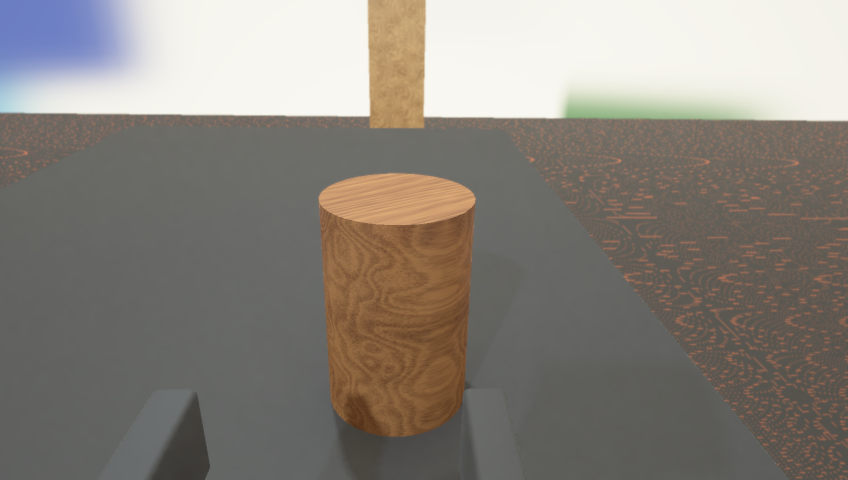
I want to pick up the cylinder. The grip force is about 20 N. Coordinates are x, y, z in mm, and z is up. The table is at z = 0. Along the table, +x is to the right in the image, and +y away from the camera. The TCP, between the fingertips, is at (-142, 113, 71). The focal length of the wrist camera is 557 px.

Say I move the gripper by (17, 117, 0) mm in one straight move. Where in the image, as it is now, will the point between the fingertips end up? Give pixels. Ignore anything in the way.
(413, 237)

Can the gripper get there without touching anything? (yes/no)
no

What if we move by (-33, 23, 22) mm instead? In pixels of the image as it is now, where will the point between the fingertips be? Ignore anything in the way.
(216, 301)

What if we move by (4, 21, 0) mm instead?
(360, 375)

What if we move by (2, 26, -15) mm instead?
(355, 405)

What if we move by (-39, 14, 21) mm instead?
(181, 322)

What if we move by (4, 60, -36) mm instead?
(373, 389)

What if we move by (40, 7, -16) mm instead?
(492, 459)
